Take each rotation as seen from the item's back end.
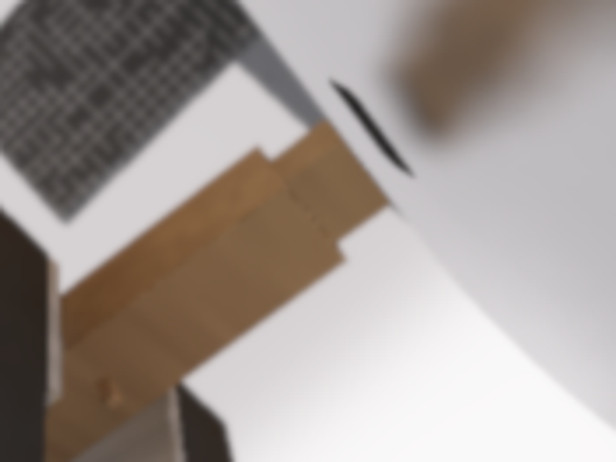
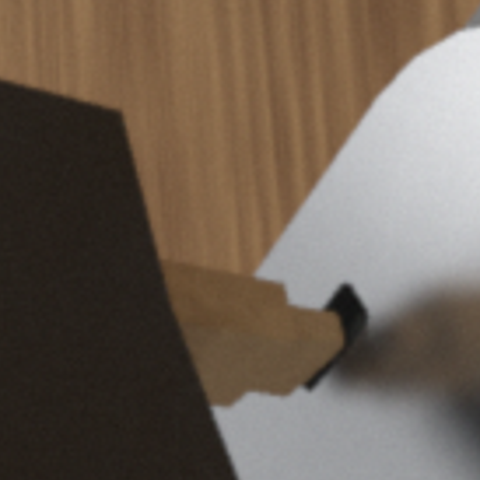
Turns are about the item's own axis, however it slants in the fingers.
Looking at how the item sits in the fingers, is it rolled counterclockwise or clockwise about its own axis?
Clockwise
